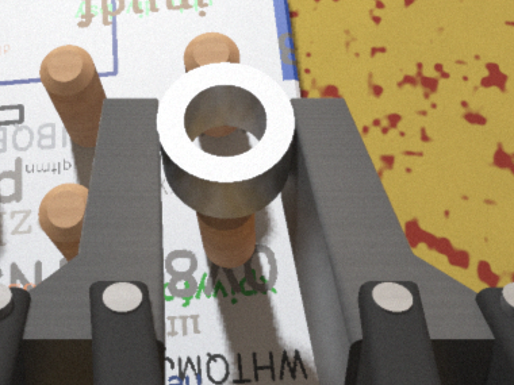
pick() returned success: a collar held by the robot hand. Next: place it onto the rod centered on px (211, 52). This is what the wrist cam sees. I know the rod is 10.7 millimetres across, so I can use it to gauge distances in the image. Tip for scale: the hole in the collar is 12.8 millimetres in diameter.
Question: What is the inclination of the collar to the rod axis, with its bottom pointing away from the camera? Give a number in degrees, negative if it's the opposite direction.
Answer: -9
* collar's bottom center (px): (226, 159)
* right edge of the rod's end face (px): (228, 51)
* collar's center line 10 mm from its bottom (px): (225, 129)
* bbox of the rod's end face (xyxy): [193, 36, 229, 68]
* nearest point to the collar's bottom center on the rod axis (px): (208, 27)
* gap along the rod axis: 10.4 mm
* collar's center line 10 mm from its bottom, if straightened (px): (224, 138)
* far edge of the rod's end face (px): (209, 36)
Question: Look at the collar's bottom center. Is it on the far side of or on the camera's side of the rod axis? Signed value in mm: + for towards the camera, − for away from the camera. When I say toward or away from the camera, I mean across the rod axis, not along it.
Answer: 24.5
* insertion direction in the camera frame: [0.11, 0.46, 0.88]
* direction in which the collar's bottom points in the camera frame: [0.08, 0.60, 0.80]
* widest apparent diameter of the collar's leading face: 127 px
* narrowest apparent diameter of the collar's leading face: 113 px
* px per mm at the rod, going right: 5.4
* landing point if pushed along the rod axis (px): (227, 179)
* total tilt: 9°
